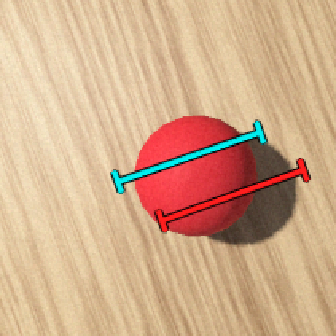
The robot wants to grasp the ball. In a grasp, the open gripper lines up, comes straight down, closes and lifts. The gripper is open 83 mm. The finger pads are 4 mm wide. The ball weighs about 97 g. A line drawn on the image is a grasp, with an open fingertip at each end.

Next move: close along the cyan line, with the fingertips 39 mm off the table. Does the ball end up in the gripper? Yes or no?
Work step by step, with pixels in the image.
Open fingertips: [117, 181] and [260, 132]
Way in: clear.
The fingers overlap it by 27 mm from their tips.
Width at the pads: 62 mm
Once gripped, the pads press on it about 20° from head-on.
Weight: about 97 g
Center of mass: [197, 175], 11 mm horizontally from the middle of where it's gripped
The pads can hold that.
Answer: Yes
